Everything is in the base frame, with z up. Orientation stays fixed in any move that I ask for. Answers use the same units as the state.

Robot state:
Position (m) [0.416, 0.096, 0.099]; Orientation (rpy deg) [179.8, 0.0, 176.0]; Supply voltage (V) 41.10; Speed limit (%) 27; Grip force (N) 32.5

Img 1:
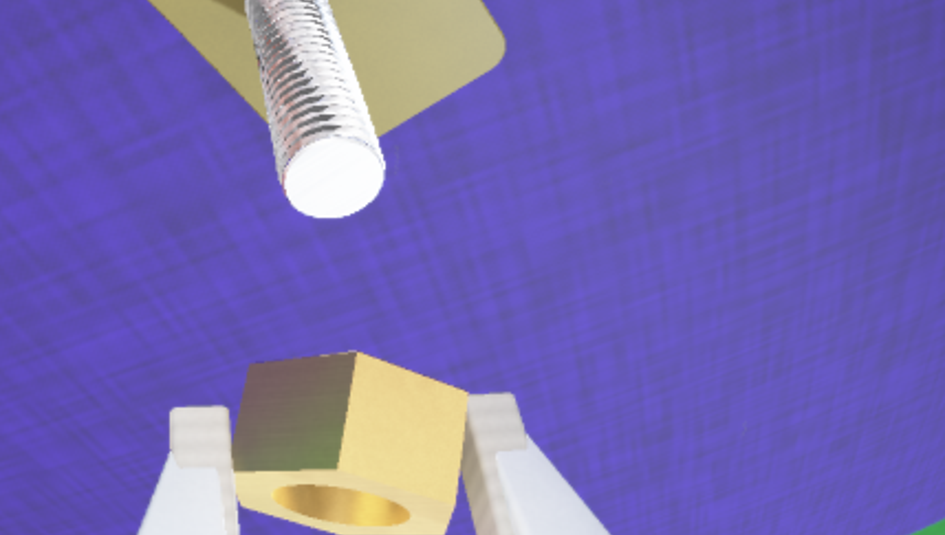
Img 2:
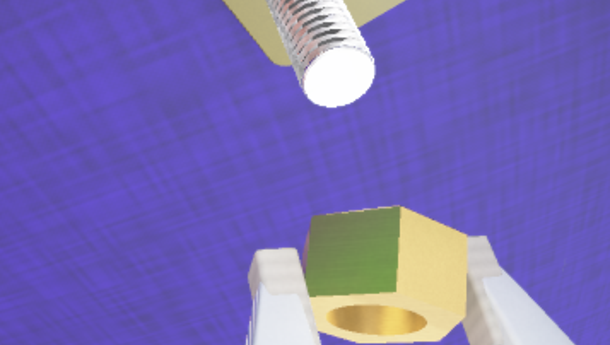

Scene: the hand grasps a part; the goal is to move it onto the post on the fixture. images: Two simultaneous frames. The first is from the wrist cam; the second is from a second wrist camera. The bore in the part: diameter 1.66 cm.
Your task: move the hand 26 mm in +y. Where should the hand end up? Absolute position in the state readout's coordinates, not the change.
[0.416, 0.122, 0.099]

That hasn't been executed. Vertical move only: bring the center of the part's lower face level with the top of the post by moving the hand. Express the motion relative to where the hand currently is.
[0.000, 0.000, -0.037]
